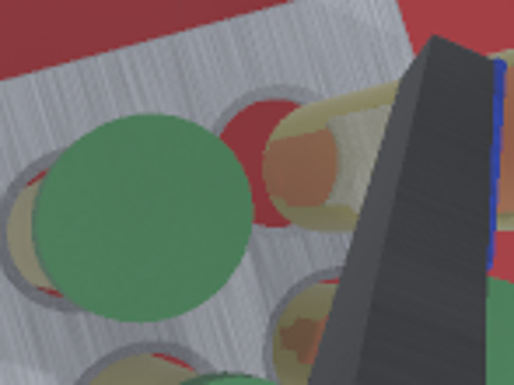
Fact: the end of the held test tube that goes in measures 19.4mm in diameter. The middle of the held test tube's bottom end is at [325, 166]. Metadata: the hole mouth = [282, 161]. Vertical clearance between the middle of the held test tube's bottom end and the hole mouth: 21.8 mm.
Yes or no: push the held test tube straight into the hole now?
No. Tilt the held test tube's tail end 3° left, pivoting on its leading end. Move the held test tube 1.0 mm left and 2.1 mm up in the image. Then push it straight in.
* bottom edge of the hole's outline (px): [279, 227]
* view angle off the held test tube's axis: 19°
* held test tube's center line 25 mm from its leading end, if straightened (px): [378, 154]
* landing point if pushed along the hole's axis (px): [287, 174]
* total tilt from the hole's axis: 3°
